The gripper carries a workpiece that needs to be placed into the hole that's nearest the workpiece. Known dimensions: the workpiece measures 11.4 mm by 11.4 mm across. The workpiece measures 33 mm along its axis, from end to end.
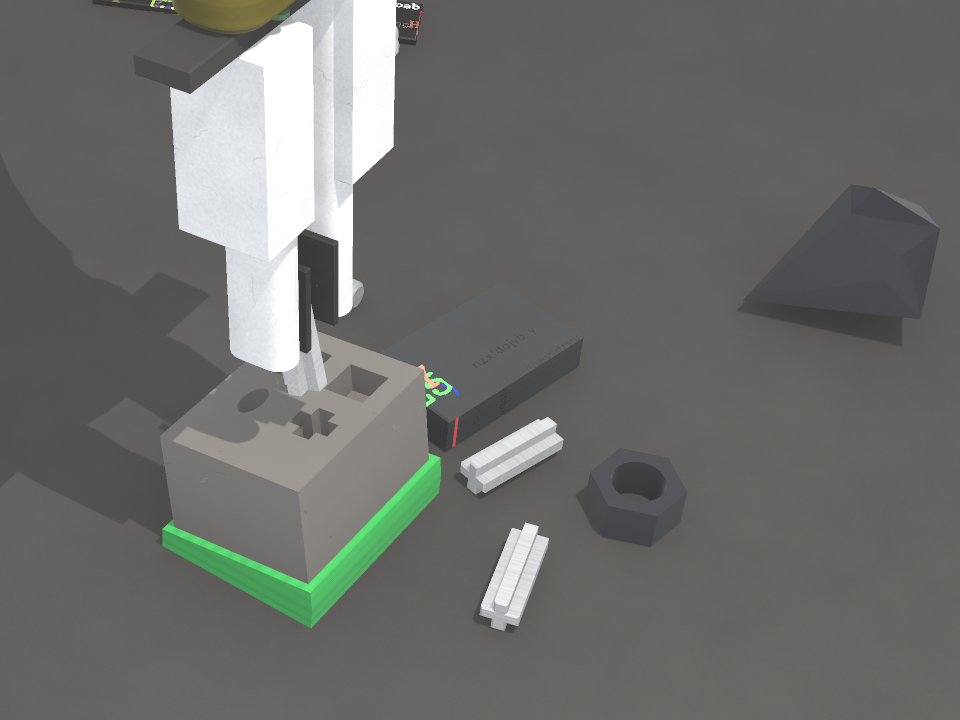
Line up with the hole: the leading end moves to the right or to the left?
Right

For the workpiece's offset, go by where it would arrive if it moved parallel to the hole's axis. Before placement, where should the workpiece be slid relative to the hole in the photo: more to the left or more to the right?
It should be slid more to the right.

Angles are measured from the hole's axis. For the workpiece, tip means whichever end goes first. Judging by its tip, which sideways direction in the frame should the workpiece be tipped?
Left

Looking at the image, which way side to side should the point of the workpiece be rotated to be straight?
Left

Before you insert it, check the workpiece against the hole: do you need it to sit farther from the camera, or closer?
Closer

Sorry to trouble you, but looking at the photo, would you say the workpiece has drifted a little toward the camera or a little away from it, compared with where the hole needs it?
away

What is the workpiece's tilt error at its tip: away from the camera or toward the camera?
The tip is off by 4° toward the camera.

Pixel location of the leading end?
[306, 385]

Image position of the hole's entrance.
[313, 423]

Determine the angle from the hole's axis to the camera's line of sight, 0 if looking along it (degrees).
51°

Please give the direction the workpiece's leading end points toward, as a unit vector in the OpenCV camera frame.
[0.12, 0.82, 0.56]

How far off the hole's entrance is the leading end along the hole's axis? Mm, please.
13 mm

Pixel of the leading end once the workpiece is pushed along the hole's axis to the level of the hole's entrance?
[310, 422]

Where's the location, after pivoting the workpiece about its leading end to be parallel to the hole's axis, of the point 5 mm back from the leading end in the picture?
[305, 371]

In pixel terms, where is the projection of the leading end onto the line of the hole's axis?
[310, 386]
